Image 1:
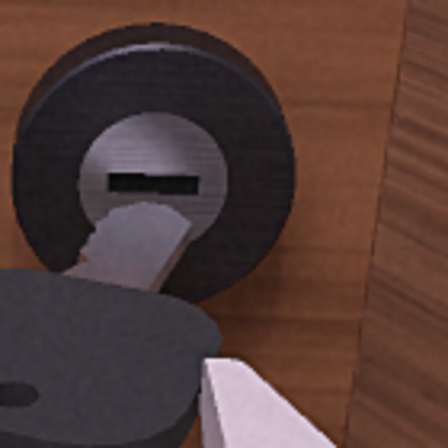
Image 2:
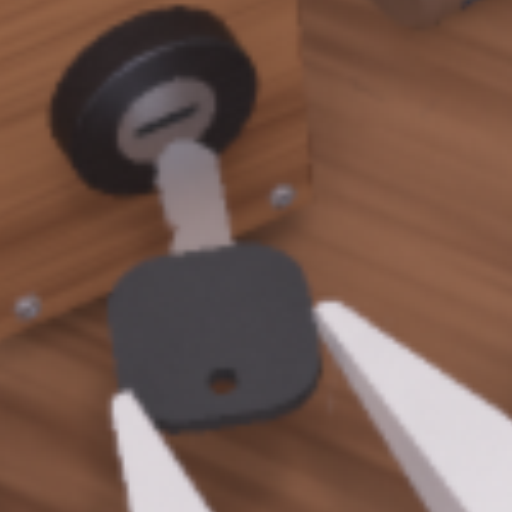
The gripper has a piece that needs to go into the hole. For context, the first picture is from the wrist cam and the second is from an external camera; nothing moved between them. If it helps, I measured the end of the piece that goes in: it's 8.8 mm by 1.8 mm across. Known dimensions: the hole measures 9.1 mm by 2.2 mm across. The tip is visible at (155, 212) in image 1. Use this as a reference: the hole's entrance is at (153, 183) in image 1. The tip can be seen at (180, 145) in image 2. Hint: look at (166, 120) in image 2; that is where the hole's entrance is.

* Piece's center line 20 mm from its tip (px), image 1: (92, 300)
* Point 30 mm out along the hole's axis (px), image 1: (168, 315)
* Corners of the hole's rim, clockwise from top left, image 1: (107, 171), (199, 175), (198, 195), (106, 192)
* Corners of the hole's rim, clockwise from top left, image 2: (135, 128), (195, 102), (197, 113), (137, 138)
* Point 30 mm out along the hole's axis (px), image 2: (267, 270)
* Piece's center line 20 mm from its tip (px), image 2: (201, 262)
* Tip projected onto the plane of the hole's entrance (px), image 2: (168, 127)
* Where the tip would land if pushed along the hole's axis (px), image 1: (154, 198)
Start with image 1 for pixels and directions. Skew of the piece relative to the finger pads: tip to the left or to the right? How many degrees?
19° right
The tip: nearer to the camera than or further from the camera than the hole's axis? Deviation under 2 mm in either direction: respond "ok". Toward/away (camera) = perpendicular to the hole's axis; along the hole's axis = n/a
ok
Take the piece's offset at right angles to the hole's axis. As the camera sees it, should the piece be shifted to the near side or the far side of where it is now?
the near side
